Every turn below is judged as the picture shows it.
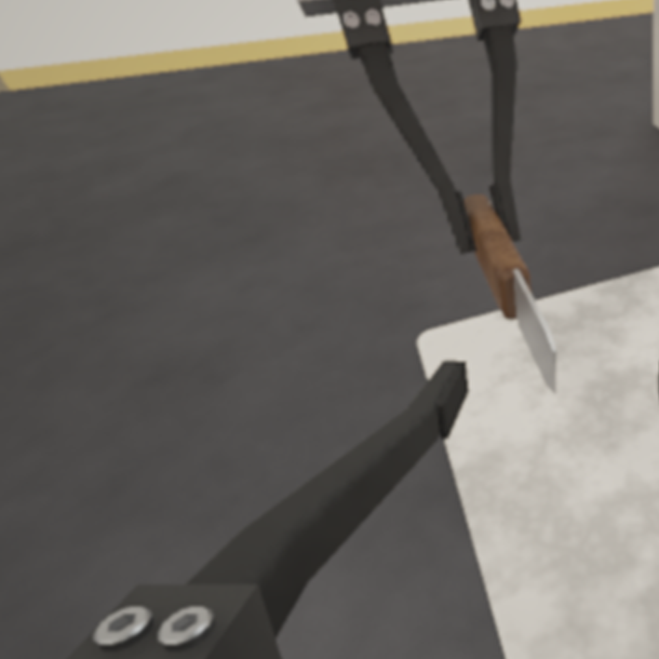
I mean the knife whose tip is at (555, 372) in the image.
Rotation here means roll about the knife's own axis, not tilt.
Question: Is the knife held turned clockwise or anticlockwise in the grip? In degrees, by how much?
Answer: 5 degrees clockwise
